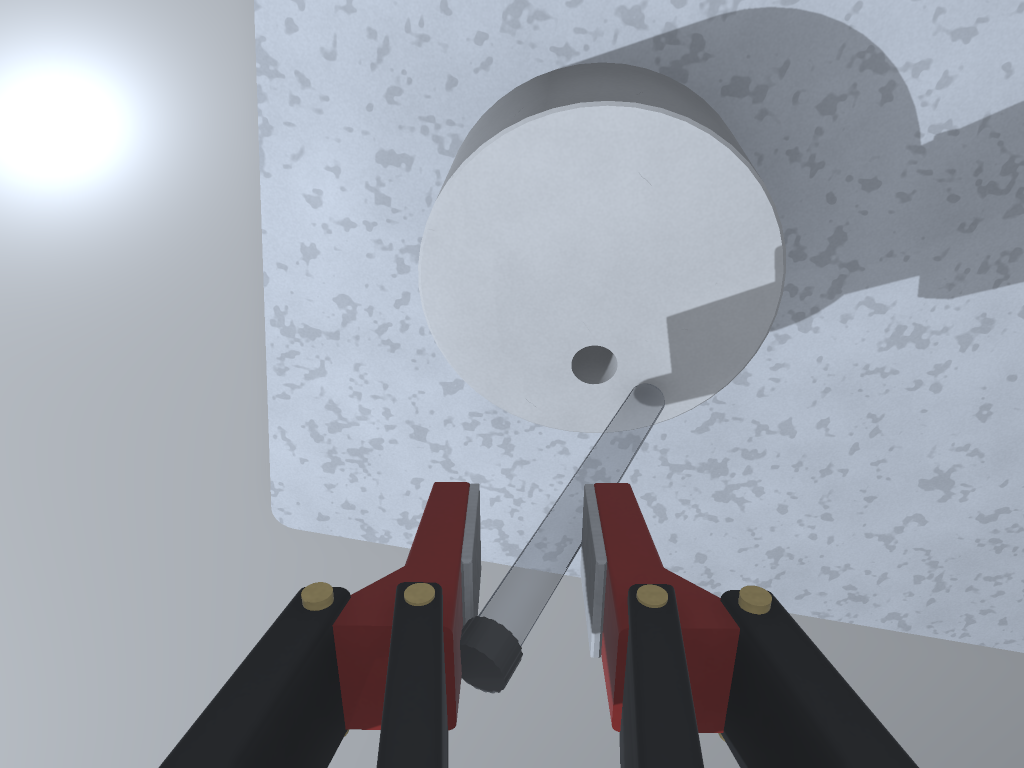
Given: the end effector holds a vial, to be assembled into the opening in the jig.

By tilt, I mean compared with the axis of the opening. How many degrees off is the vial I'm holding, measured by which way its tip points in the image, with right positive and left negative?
23°
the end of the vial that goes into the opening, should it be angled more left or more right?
left
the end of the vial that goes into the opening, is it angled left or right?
right
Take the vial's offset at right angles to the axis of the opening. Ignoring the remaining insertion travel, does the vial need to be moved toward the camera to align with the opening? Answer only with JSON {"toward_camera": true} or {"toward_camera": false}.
{"toward_camera": true}
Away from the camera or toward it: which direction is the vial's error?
Away from the camera.
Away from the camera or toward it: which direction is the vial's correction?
Toward the camera.
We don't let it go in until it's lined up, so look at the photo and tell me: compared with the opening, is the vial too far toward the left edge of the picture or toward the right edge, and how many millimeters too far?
Toward the right edge, 12.7 mm
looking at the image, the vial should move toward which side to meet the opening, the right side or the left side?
the left side
